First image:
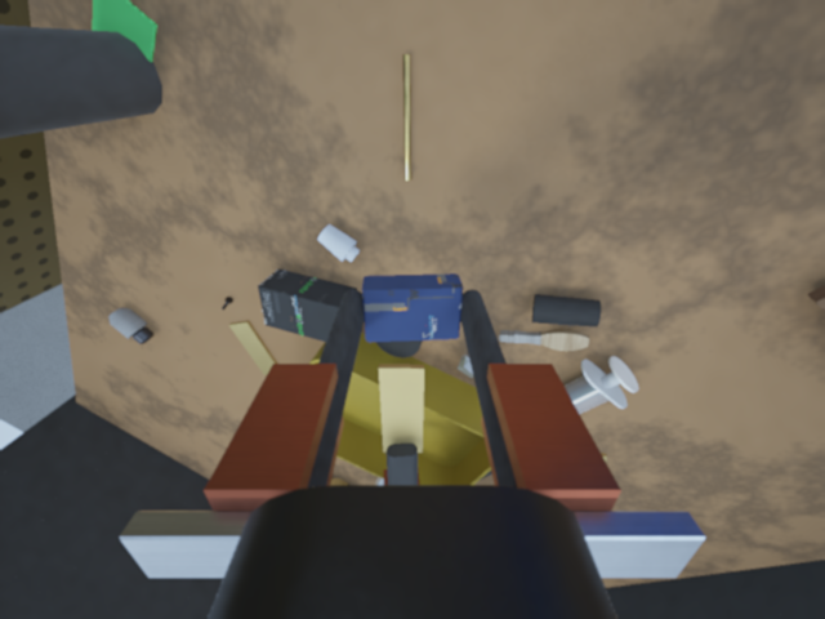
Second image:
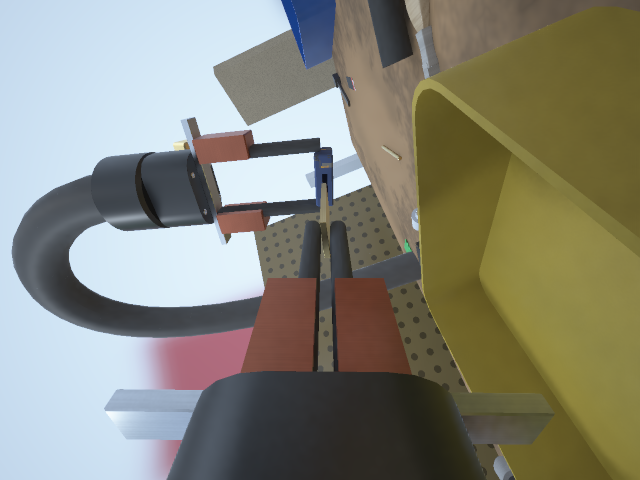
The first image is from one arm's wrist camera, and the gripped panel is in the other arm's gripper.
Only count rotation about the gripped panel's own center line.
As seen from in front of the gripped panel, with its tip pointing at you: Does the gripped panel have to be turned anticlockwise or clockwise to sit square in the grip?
anticlockwise
